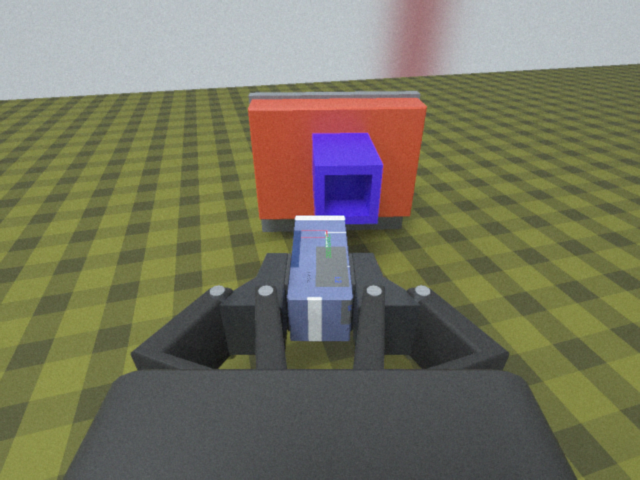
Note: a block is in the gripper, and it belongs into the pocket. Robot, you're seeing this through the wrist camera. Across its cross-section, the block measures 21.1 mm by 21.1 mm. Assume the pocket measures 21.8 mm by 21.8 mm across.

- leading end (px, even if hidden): [319, 235]
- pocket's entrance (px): [347, 196]
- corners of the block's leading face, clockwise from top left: [297, 216], [342, 216], [341, 252], [298, 252]
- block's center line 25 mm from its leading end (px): [319, 269]
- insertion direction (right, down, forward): [-0.04, -0.55, 0.83]
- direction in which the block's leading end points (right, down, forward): [0.00, -0.57, 0.82]
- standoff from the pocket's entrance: 15 mm
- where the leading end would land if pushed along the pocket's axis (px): [318, 218]
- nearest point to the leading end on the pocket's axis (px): [351, 211]
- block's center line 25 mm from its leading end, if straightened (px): [322, 269]
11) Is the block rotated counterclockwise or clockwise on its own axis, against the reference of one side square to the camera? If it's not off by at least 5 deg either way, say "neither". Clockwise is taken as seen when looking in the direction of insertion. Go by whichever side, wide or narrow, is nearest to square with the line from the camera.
neither
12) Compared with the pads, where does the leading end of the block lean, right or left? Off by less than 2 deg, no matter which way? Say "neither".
neither
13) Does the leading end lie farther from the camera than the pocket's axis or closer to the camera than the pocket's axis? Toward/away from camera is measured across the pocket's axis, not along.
farther
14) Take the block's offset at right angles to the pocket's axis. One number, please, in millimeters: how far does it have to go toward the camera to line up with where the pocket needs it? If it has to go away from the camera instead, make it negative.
+10 mm
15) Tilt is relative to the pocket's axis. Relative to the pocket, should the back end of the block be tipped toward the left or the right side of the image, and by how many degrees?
Toward the right side, 3 degrees
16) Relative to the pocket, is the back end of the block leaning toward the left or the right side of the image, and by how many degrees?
Toward the left side, 3 degrees
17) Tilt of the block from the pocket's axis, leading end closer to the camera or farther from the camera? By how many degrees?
1 deg closer
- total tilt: 3 deg
